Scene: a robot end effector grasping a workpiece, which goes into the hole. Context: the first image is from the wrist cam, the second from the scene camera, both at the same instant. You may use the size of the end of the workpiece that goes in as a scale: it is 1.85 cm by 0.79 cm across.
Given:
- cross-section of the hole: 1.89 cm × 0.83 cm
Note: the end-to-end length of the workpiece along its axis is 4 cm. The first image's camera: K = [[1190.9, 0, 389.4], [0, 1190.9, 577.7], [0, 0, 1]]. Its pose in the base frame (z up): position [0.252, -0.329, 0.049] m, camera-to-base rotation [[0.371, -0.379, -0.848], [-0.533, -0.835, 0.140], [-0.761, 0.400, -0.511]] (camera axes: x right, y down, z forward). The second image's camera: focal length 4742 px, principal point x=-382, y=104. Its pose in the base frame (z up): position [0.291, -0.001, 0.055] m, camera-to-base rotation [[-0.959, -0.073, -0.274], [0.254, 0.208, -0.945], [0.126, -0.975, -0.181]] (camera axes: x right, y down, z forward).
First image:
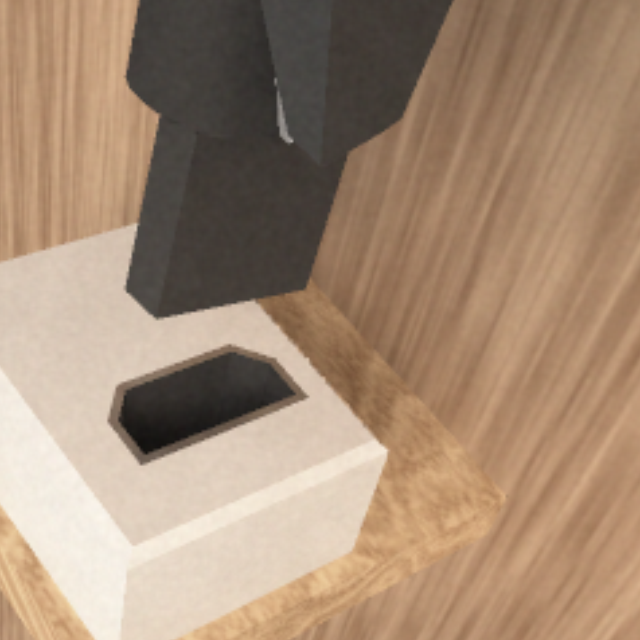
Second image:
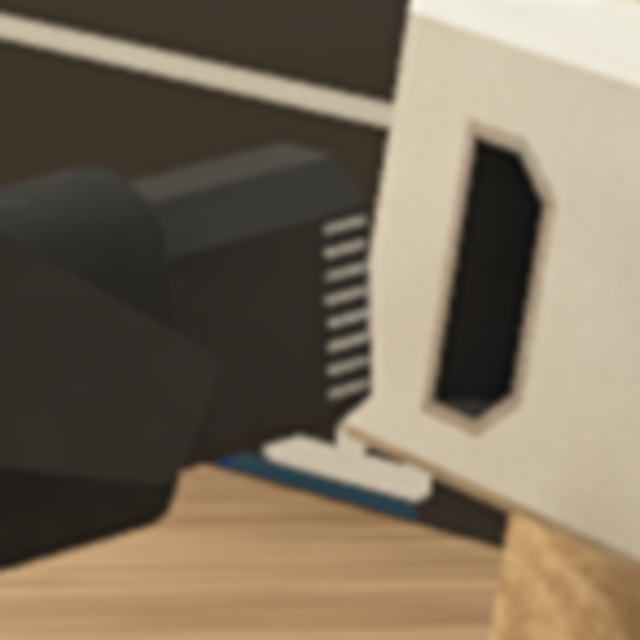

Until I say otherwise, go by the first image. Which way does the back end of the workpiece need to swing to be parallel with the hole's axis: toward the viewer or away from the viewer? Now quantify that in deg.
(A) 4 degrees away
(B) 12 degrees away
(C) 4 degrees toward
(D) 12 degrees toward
D

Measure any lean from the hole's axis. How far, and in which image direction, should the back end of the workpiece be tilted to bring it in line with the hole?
4° to the left

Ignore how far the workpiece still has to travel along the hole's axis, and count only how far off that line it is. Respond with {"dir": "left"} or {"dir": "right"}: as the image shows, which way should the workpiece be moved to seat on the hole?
{"dir": "right"}

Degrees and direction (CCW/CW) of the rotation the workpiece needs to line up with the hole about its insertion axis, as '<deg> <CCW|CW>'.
3 CW

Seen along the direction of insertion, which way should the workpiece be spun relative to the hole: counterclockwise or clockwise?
It should be spun clockwise.

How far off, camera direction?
1.1 mm too far from the camera.

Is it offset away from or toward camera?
Away
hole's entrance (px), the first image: x=201, y=396
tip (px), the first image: x=208, y=282
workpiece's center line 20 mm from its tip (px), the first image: x=259, y=79
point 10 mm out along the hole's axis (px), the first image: x=212, y=327
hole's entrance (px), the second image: x=491, y=284
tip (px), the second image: x=331, y=287
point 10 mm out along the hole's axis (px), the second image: x=372, y=283
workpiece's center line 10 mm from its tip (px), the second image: x=215, y=320
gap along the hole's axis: 14.6 mm
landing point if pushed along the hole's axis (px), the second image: x=505, y=288
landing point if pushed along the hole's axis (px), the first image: x=192, y=387
